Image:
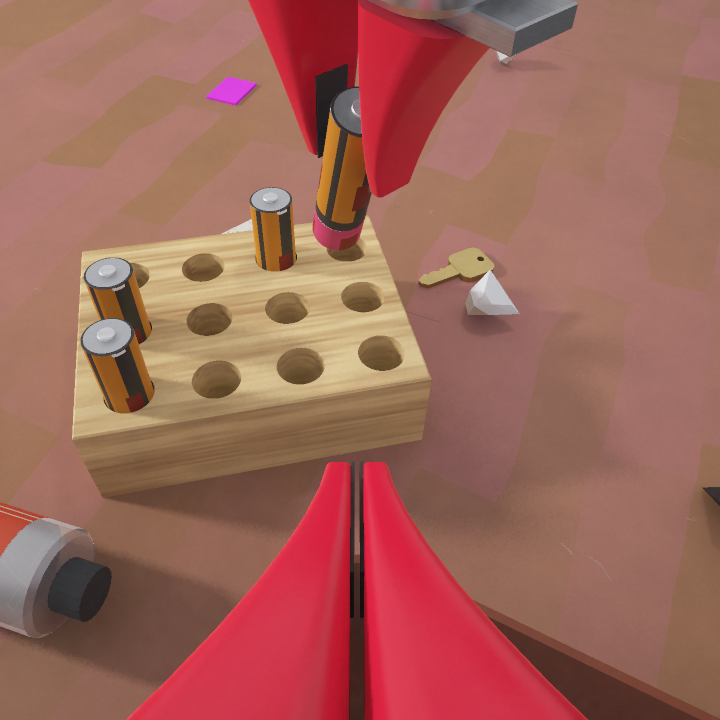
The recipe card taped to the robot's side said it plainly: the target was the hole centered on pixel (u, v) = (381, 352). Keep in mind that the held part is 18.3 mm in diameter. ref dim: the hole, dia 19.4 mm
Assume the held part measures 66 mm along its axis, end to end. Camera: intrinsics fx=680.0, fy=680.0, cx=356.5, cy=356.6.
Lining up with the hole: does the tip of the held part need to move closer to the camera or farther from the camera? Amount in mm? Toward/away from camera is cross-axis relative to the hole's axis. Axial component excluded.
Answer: 18.9 mm closer
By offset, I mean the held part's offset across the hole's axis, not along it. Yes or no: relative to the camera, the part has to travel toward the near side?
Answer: Yes
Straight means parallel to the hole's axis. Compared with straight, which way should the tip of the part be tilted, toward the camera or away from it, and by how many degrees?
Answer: Toward the camera, 20°
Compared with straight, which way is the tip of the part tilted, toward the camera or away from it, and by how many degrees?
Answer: Away from the camera, 20°
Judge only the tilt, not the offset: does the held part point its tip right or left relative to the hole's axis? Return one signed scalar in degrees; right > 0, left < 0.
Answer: -8
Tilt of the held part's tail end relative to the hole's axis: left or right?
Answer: Right
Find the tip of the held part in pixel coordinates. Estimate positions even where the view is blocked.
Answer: (336, 229)
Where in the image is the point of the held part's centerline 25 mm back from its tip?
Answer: (344, 191)
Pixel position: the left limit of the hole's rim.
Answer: (358, 352)
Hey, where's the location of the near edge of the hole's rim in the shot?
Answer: (381, 370)
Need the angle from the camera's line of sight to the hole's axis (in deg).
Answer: 41
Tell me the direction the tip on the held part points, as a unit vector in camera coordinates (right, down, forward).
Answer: [-0.14, 0.35, 0.93]
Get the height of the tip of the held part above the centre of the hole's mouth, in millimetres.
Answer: 47.8
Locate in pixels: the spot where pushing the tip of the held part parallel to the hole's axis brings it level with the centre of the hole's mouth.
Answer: (337, 318)
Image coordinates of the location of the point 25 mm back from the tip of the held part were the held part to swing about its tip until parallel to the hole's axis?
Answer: (336, 172)
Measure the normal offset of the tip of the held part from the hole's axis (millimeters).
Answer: 26.9
